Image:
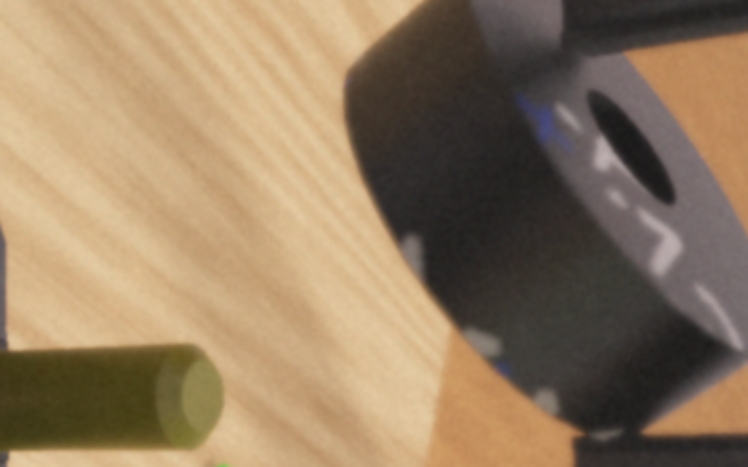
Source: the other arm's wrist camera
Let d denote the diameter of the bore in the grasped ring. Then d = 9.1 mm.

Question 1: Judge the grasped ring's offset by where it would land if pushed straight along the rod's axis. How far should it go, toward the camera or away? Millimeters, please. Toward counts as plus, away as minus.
+9.6 mm
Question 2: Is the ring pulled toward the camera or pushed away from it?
pushed
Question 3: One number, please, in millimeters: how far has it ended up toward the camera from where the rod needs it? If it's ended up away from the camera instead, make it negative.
-9.6 mm
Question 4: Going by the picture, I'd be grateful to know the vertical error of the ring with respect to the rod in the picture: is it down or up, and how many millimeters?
Up, 9.3 mm
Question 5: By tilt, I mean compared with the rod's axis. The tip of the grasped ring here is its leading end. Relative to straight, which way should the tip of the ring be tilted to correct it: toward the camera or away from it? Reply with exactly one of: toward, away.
toward
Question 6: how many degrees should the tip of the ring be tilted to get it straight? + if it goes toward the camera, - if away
+3°
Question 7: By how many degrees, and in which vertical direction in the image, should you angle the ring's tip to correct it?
30° up
